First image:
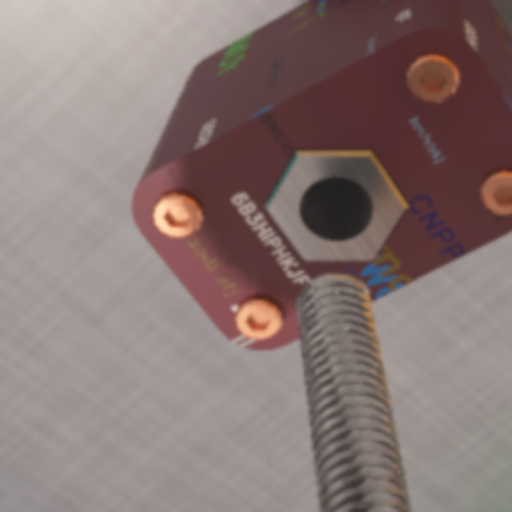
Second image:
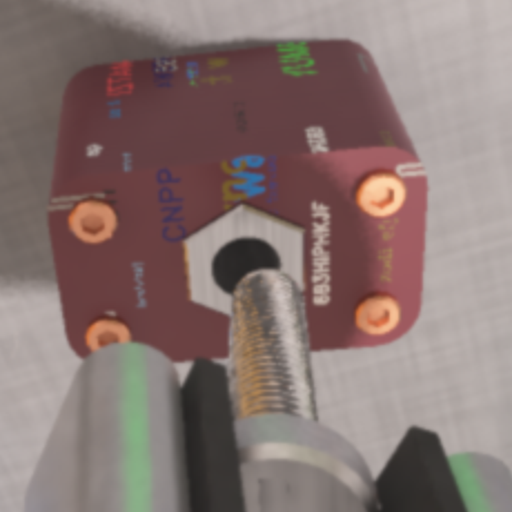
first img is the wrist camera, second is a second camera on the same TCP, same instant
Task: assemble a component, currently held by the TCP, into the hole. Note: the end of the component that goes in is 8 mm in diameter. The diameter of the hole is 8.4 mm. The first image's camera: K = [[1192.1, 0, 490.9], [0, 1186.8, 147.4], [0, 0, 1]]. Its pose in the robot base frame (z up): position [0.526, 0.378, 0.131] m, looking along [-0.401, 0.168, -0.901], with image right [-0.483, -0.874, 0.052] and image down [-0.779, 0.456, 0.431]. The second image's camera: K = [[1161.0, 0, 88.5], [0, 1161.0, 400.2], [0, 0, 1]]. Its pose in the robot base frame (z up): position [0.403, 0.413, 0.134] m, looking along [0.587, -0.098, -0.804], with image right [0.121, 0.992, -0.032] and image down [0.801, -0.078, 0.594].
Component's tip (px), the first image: (333, 300)
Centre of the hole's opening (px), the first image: (336, 209)
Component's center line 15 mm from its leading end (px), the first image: (348, 401)
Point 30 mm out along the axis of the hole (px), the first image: (314, 365)
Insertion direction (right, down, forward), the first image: [-0.05, -0.43, 0.90]
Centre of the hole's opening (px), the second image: (246, 267)
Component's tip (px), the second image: (267, 301)
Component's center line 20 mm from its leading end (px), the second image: (270, 376)
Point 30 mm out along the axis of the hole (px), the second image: (269, 418)
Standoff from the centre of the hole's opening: 13.4 mm
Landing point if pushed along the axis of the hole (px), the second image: (257, 242)
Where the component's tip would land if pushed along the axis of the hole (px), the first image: (341, 236)

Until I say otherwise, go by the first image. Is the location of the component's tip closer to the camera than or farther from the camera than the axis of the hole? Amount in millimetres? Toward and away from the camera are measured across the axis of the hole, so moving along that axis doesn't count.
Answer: 3.5 mm farther

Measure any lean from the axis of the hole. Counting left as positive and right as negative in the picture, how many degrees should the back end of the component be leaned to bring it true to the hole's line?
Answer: 10°

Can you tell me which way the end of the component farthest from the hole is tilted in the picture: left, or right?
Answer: Right

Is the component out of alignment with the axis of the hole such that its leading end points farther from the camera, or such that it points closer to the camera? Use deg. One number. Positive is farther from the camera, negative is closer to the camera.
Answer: -6

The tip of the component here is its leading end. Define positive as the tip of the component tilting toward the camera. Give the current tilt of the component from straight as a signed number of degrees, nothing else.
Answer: 6

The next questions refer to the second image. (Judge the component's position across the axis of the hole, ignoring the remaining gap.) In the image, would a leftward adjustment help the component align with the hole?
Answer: Yes
